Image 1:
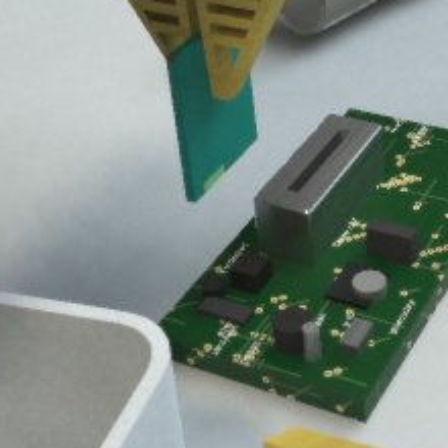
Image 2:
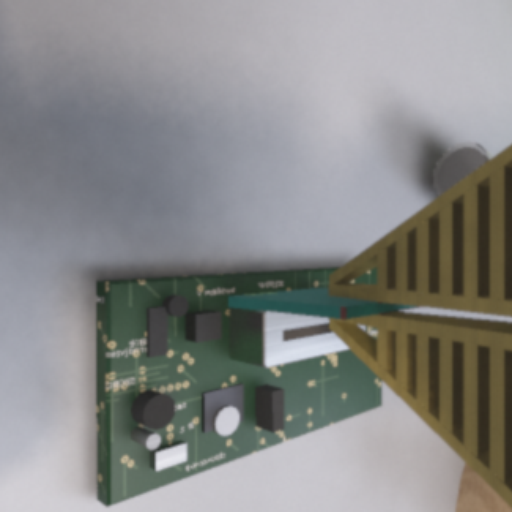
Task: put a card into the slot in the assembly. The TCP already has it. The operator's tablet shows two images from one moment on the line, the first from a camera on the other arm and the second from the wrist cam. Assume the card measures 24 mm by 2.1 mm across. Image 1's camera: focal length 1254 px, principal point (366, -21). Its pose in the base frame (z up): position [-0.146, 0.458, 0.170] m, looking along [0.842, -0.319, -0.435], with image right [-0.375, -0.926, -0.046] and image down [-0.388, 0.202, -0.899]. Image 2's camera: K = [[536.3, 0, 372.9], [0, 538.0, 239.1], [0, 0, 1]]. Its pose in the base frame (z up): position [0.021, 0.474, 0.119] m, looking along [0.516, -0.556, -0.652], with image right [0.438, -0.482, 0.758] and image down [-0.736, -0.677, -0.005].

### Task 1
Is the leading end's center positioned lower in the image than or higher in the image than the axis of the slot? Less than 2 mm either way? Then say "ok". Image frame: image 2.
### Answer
Higher
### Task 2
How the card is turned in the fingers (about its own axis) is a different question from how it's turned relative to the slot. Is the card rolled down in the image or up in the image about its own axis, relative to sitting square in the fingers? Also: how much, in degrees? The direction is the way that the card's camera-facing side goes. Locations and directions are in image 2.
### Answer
0.0°
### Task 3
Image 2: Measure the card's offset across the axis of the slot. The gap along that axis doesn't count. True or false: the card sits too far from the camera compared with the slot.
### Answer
False
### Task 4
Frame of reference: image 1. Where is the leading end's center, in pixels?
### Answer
(223, 169)
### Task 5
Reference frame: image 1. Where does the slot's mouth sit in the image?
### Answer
(320, 159)
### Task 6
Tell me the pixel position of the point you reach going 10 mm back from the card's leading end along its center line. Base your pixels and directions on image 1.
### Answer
(218, 126)
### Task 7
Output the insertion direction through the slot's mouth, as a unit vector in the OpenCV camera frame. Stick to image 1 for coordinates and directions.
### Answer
[0.05, 0.90, 0.44]
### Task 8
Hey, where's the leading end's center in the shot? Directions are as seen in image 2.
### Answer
(276, 296)
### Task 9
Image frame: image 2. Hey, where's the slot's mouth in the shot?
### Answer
(320, 329)
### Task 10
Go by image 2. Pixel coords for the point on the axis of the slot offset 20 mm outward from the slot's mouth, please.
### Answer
(380, 338)
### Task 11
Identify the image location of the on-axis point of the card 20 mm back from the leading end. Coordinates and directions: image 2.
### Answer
(343, 302)
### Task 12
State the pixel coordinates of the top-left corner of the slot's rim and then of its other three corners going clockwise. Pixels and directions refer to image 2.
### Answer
(282, 330), (353, 318), (353, 328), (282, 341)
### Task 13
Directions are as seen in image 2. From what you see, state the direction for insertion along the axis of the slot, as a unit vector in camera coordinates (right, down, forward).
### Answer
[-0.76, 0.00, 0.65]
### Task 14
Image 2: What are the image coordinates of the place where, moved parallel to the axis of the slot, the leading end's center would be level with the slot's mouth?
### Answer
(252, 294)
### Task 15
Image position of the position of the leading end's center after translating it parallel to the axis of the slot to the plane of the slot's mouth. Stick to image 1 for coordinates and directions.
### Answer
(227, 202)
